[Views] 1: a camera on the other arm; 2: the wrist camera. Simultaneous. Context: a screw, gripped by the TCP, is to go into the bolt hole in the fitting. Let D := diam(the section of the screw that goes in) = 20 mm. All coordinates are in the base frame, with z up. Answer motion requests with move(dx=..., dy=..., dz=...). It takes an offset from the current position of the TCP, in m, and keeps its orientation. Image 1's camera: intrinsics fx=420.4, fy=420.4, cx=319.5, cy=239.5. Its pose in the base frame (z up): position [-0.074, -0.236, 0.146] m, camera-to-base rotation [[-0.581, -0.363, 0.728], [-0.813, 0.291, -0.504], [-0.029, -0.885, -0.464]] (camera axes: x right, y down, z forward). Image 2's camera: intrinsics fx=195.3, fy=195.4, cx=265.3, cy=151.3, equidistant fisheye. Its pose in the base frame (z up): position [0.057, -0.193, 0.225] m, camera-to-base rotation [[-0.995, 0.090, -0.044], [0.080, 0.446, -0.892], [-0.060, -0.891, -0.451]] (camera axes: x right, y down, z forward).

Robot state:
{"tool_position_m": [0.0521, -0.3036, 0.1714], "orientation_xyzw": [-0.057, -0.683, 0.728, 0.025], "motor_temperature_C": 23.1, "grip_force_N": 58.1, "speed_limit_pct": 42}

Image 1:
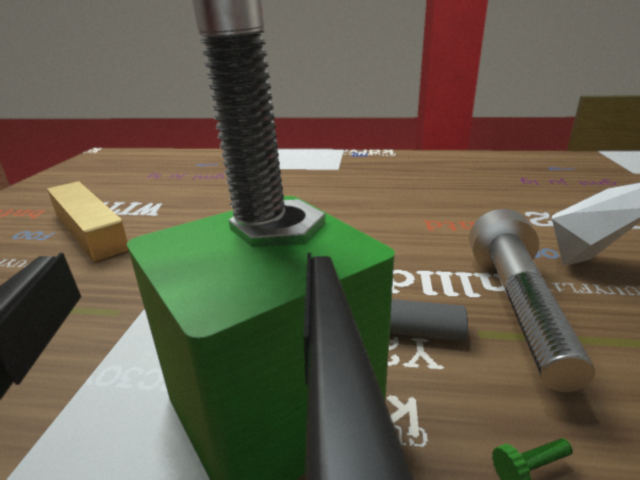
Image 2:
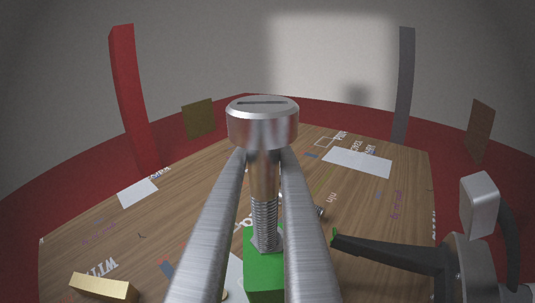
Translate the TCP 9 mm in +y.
move(dx=0.0000, dy=0.0090, dz=0.0000)
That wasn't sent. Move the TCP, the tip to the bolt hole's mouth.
move(dx=-0.0040, dy=-0.0052, dz=-0.0009)
